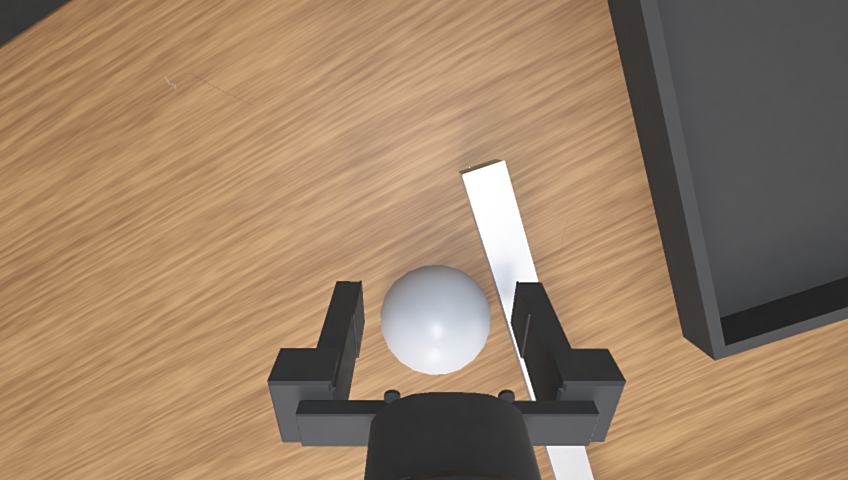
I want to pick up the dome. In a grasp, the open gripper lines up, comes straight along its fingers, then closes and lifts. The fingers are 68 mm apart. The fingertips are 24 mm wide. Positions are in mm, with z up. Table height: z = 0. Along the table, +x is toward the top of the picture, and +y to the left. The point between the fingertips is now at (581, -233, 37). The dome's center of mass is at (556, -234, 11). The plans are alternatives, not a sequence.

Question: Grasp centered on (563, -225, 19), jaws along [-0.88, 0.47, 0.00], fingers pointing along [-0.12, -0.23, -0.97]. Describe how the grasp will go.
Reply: It slips out of the fingers as they lift.

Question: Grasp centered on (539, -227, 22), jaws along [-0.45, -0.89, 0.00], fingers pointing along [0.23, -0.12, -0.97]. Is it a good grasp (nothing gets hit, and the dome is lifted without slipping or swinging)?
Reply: No.

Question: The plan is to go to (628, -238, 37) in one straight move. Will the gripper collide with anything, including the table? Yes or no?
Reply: No

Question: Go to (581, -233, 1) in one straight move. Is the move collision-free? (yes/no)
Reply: no

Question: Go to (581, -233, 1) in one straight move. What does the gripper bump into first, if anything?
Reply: The solid steel bar
